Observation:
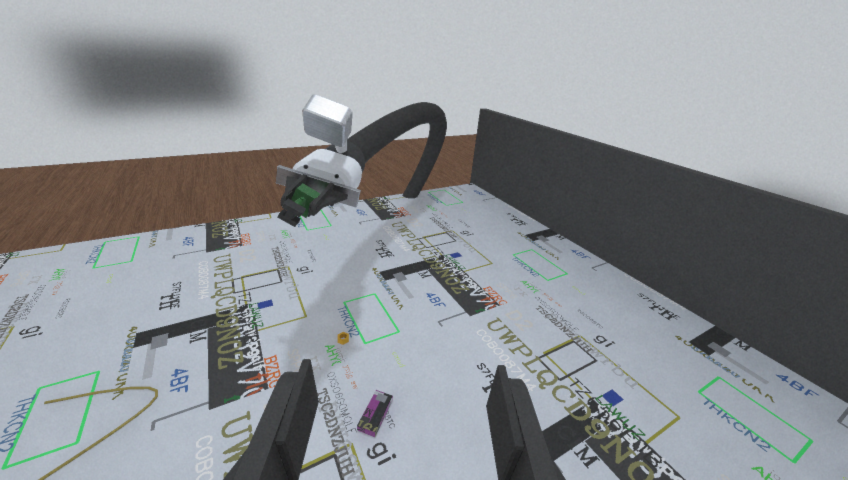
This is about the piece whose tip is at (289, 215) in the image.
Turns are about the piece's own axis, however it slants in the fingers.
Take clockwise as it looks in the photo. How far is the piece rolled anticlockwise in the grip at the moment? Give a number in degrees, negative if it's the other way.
-15
